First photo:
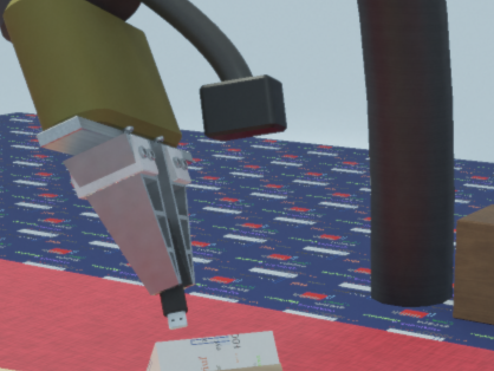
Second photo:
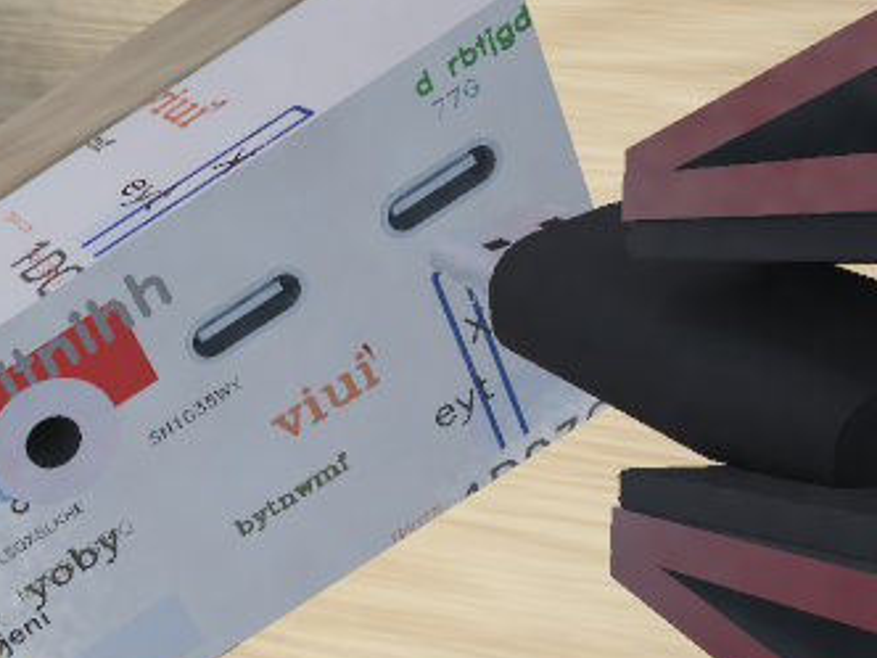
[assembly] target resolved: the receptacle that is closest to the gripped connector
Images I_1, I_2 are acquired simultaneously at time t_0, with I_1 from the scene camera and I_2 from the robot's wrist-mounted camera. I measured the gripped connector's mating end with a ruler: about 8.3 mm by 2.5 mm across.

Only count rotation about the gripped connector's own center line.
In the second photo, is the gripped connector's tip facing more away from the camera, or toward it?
Away
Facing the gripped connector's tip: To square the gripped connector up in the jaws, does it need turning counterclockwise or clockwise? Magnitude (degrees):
Counterclockwise, 22°
